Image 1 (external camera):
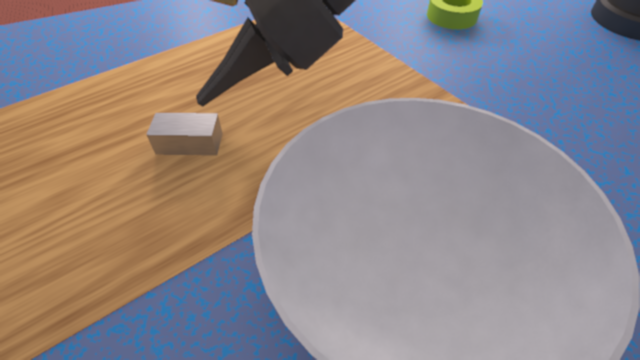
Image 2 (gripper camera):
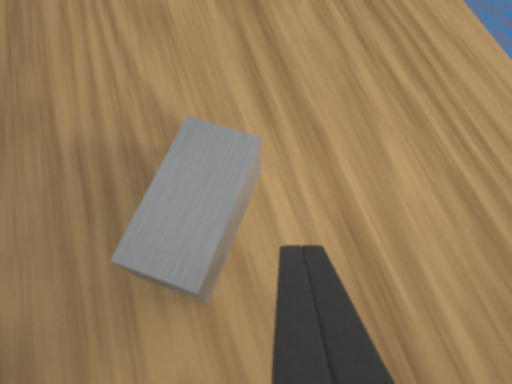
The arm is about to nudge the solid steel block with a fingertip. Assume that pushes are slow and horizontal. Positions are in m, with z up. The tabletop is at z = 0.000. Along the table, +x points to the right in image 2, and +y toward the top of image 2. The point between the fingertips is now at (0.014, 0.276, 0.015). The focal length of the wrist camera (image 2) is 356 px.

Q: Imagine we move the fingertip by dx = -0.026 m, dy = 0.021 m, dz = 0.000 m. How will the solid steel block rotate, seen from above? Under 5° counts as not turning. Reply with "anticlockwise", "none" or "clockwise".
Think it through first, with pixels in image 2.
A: The push goes from (300, 251) to (209, 181).
In image 2, it goes mostly left.
The center of mass is at (197, 208). Projected to the push's height, it's at (195, 203).
The push's line passes above the center of mass.
Pushing left, above the center of mass, turns it counterclockwise.
Answer: anticlockwise

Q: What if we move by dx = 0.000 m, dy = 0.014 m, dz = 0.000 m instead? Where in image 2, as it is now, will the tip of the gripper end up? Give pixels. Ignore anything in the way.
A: (298, 205)

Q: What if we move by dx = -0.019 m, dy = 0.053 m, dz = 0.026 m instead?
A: (228, 32)

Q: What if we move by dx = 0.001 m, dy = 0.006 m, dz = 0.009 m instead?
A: (308, 218)

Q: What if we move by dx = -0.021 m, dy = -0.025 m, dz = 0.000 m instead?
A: (218, 352)
